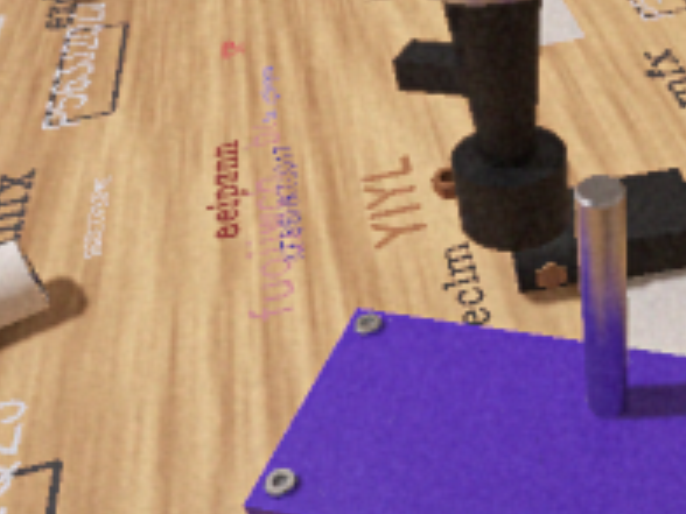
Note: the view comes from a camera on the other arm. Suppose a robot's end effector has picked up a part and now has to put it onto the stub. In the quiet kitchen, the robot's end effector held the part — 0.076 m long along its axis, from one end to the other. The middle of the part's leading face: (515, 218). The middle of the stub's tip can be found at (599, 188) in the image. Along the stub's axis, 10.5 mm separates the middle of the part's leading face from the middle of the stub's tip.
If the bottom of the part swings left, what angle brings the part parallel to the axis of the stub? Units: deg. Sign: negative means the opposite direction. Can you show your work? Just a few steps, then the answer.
Bottom at (515, 218)
30 mm back along its center line: (495, 27)
If it were straight, that would be at (493, 34)
The difference has a component of 1.6 px right
At about 8.12 px/mm, that's 1.6 / 8.12 = 0.2 mm
Its back end leans asin(0.2 / 30) = 0° that way
So: 0
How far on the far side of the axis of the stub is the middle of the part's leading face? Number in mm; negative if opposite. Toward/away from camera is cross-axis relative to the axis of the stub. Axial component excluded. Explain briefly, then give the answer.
Bottom at (515, 218), stub at (599, 188)
Gap along the axis ≈ 10.5 mm
Pushed straight on, it lands at (522, 270)
Its miss has a component of 75.4 px to the near side
Scale that way ≈ 4.1 px/mm
Offset = 75.4 / 4.1 = 18.4 mm
So: -18.4
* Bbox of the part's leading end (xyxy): [460, 186, 570, 253]
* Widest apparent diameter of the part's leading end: 111 px
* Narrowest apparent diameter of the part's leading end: 66 px
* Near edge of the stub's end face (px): (601, 202)
